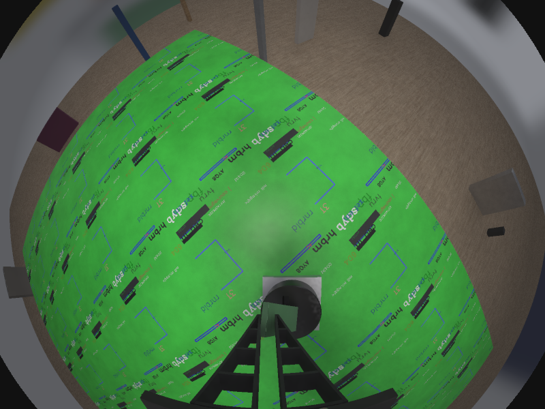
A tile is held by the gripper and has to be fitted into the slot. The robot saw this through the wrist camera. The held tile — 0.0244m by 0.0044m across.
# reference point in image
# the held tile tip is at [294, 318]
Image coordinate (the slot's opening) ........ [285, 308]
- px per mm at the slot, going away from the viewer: 0.9

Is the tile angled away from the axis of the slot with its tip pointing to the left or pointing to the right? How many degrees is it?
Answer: right, 18.5°

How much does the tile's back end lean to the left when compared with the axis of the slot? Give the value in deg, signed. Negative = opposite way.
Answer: 18.5

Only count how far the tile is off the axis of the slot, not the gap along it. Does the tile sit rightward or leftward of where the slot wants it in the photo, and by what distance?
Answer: Rightward, 10 mm

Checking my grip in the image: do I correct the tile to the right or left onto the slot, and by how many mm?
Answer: Left, 10 mm

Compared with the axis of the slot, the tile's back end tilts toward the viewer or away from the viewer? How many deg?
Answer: toward, 21.0°

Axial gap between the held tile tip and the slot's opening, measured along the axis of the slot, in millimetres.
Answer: Unclear from this far: probably 0 to 12 mm. A closer look would settle it.
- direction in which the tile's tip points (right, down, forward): [0.40, 0.50, 0.77]
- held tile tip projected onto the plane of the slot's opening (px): [294, 316]
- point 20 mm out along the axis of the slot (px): [284, 315]
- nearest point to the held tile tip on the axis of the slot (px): [285, 309]
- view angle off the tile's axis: 17.1°
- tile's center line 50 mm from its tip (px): [274, 319]
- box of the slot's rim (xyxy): [282, 295, 288, 319]

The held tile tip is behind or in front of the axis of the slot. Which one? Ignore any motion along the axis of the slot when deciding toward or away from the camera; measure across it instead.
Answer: behind

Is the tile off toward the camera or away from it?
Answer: away
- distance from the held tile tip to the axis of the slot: 14 mm
